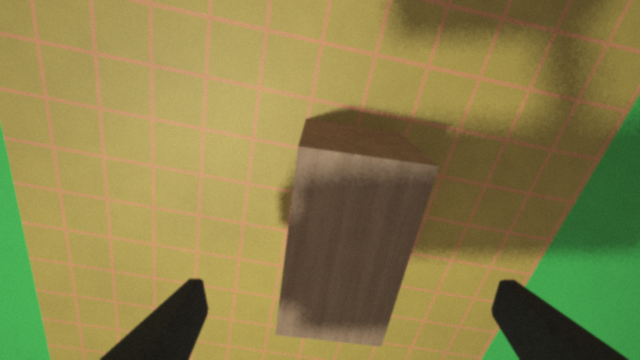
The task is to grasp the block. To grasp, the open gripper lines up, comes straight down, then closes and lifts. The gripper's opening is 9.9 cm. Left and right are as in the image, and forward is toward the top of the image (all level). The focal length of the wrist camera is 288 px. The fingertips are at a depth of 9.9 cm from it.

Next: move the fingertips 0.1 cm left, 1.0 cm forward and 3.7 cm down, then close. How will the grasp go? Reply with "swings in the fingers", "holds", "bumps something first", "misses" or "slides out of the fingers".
holds
